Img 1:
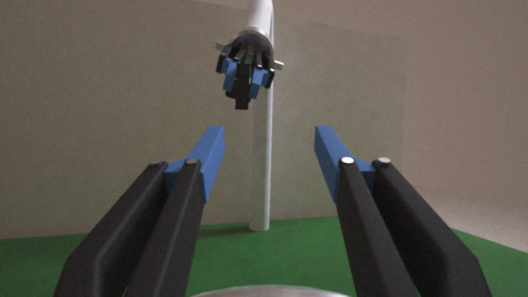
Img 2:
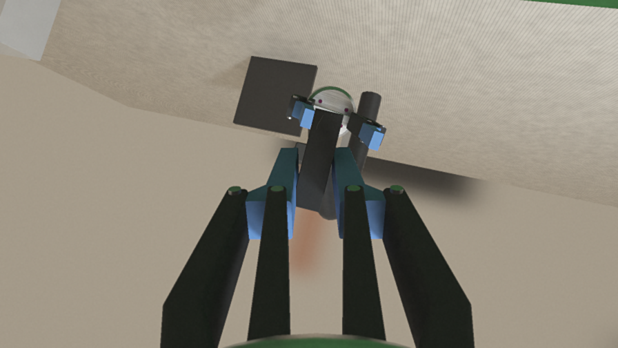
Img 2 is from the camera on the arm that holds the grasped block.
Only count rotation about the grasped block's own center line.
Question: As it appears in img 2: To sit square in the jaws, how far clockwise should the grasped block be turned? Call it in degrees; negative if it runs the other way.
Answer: -14
